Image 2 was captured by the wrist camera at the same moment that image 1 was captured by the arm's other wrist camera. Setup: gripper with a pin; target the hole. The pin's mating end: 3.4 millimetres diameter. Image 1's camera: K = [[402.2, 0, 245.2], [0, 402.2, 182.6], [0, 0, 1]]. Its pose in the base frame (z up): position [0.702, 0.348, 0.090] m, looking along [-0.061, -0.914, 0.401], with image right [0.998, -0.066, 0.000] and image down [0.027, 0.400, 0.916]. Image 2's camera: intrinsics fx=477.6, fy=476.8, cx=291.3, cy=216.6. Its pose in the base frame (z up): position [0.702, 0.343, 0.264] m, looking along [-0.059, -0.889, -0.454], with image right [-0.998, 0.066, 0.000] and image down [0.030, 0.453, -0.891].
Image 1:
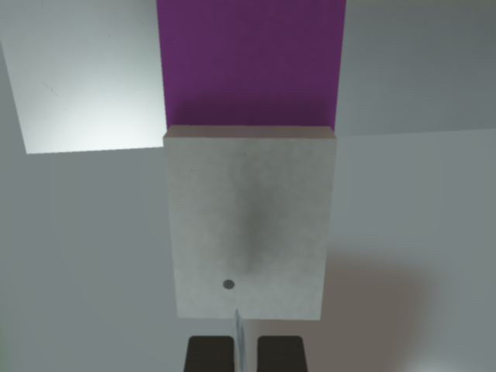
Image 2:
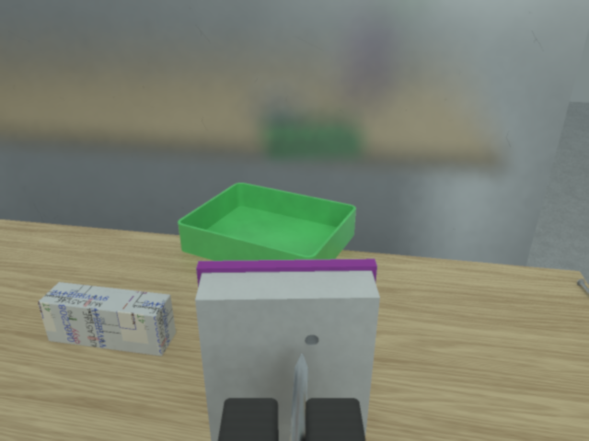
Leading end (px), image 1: (237, 309)
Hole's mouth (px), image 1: (228, 284)
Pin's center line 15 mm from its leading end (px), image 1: (239, 346)
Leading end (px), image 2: (302, 354)
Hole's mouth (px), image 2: (311, 340)
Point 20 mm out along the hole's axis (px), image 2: (317, 397)
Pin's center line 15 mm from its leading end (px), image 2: (299, 400)
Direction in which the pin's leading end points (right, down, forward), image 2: [0.06, -0.46, 0.89]
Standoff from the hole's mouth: 8.5 mm
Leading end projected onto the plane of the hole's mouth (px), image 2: (300, 332)
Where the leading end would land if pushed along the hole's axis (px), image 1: (238, 291)
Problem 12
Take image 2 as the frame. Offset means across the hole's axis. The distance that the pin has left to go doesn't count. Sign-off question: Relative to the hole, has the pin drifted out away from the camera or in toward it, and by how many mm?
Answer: In toward the camera, 3.1 mm
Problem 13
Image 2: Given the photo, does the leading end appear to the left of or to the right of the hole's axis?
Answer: Left
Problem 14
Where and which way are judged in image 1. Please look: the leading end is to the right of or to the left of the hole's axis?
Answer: Right
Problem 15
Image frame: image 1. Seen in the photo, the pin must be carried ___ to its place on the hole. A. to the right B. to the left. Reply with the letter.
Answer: B
